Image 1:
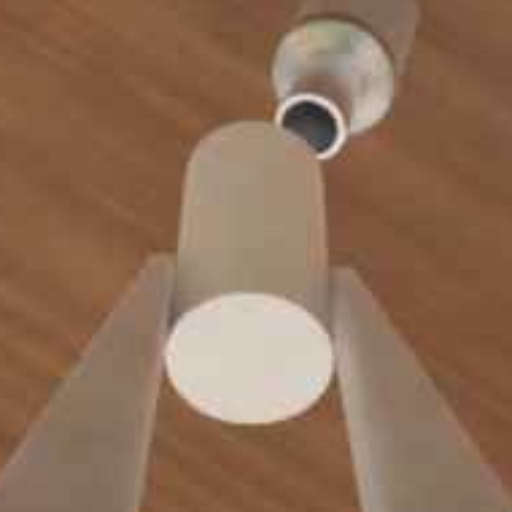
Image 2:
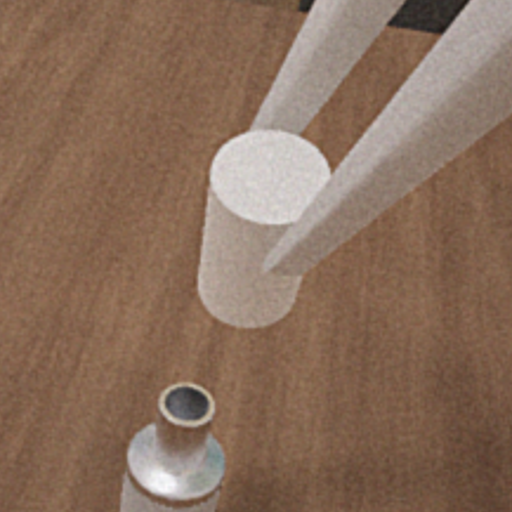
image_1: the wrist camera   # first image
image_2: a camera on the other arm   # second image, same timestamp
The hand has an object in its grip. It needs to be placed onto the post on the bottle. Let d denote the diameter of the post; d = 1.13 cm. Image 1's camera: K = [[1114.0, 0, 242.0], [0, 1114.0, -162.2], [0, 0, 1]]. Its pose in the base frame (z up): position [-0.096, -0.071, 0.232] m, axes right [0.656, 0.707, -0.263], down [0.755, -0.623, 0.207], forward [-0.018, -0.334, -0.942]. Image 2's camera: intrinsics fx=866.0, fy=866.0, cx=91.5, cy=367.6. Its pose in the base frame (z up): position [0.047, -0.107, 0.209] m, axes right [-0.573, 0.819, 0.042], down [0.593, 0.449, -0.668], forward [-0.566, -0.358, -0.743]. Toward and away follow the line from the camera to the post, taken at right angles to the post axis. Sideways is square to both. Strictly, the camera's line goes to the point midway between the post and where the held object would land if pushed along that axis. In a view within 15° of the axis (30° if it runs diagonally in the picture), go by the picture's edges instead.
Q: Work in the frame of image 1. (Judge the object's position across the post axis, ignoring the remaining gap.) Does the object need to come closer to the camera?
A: No.
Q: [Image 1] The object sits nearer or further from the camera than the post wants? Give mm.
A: Nearer, 6.5 mm.
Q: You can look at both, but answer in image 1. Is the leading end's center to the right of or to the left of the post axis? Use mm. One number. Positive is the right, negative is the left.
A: -3.9
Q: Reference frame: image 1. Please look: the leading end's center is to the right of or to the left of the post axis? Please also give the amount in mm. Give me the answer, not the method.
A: left, 3.9 mm
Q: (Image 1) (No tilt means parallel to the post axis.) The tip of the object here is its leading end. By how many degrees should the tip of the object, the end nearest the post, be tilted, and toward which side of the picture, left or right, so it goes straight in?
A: 16° to the right
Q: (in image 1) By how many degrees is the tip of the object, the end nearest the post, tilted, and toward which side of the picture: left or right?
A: 16° to the left
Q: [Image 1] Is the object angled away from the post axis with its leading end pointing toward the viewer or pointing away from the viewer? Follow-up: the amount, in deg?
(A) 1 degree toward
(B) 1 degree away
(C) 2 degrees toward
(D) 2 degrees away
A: C
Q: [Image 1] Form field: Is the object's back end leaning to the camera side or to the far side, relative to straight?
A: The back end leans 2° to the far side.
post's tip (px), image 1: (309, 127)
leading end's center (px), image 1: (254, 176)
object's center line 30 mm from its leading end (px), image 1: (249, 359)
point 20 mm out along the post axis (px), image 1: (279, 192)
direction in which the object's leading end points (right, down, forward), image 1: [0.03, -0.35, 0.94]
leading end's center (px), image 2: (246, 286)
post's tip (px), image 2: (187, 403)
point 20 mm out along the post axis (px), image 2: (200, 334)
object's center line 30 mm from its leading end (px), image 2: (270, 176)
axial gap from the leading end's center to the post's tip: 29.8 mm
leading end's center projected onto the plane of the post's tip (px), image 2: (221, 394)
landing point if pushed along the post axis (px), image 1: (303, 81)
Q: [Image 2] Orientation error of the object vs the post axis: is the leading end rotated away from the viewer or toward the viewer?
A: away
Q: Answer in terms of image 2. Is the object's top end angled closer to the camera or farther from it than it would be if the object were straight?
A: It's angled closer to the camera.
